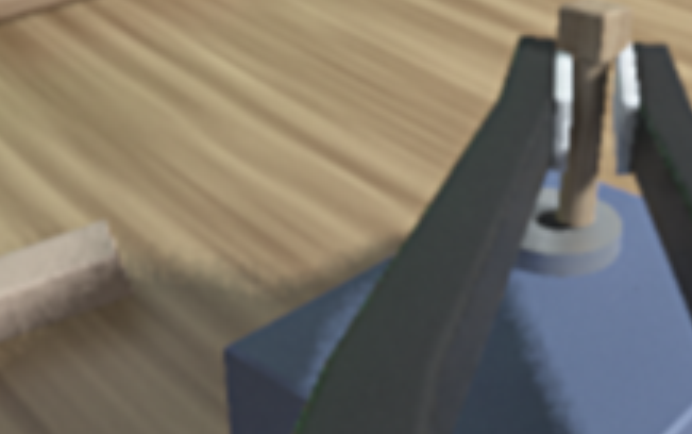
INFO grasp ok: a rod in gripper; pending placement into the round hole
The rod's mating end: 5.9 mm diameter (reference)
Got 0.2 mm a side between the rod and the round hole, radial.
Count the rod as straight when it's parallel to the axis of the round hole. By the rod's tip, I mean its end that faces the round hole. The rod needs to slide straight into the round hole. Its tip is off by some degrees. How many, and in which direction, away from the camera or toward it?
6 degrees, toward the camera.
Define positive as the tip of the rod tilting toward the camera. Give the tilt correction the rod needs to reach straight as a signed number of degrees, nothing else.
-6
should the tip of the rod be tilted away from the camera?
yes
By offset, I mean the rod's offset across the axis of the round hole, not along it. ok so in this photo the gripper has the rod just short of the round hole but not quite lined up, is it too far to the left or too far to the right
too far to the right
